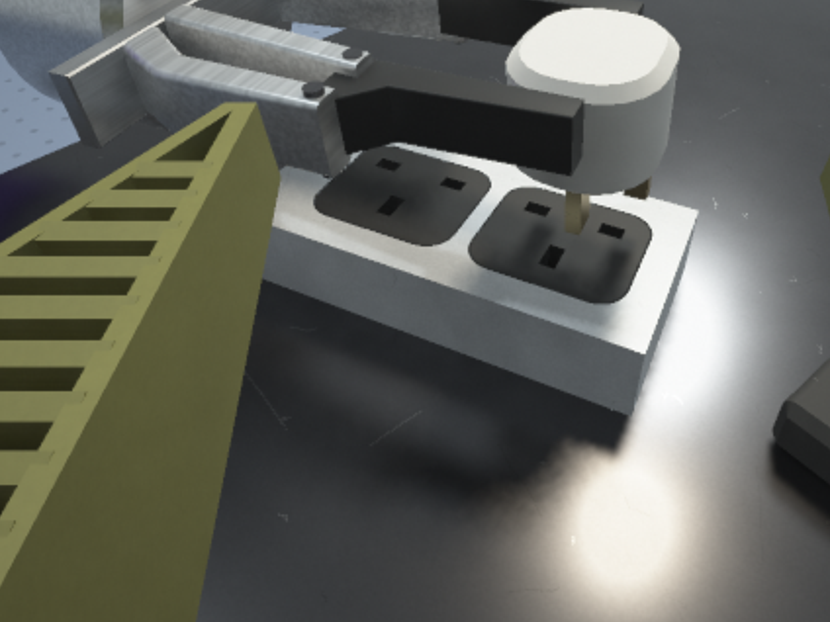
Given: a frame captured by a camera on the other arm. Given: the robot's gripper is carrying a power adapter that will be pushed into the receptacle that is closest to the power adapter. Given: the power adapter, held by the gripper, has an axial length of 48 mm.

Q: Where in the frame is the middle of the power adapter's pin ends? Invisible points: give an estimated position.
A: (586, 207)

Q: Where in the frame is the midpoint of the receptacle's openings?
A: (562, 239)

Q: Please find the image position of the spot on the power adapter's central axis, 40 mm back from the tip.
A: (592, 74)

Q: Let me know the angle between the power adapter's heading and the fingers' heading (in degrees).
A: 90.0 degrees

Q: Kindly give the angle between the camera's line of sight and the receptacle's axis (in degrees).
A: 49.7 degrees

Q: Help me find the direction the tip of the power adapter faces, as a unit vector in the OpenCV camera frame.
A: [0.03, 0.78, 0.62]

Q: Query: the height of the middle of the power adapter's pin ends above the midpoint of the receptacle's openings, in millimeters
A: 10 mm

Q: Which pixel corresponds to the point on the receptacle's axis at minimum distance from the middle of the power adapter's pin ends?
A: (565, 209)

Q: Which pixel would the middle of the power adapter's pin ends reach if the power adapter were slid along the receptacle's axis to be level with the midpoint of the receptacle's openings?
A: (582, 237)

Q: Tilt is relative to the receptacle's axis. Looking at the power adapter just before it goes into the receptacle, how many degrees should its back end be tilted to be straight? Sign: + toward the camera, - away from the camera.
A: -3.0°

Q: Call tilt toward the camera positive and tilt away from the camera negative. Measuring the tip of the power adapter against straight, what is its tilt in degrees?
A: -3.0°

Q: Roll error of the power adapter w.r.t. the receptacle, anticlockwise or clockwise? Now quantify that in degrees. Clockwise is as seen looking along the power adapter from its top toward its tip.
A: Anticlockwise, 1.1 degrees

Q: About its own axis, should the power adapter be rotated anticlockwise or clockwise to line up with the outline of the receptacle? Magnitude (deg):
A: Clockwise, 1.1 degrees

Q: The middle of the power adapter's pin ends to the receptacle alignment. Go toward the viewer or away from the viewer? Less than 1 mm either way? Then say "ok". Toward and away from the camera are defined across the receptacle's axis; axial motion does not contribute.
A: Toward

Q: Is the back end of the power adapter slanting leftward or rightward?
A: It slants leftward.

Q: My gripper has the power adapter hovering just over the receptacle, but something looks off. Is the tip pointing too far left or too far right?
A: Too far right.

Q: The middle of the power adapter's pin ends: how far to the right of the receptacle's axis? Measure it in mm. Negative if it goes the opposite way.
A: 5

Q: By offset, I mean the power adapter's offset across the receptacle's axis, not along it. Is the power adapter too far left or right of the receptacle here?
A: right

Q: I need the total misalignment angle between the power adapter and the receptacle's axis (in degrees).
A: 4.4 degrees
